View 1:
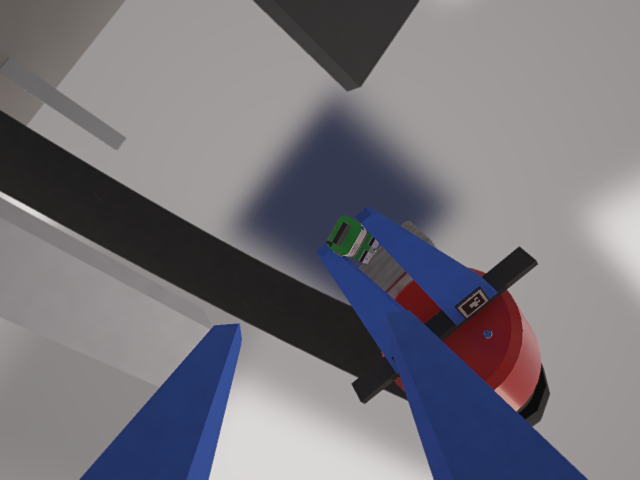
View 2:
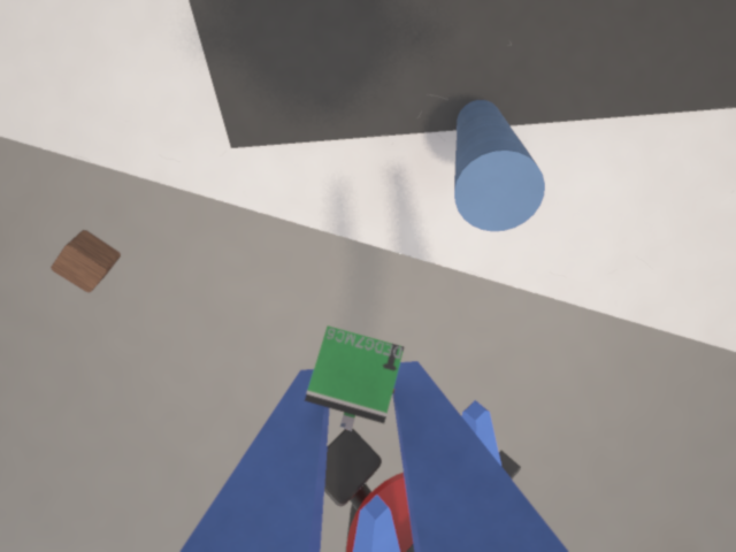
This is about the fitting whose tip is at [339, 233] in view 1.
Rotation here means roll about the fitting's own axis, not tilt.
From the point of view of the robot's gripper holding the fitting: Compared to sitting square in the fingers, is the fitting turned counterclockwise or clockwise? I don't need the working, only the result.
clockwise
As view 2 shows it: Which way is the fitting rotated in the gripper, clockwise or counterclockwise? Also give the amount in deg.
clockwise, 20°
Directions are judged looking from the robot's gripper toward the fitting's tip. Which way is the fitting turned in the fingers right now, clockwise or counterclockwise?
clockwise
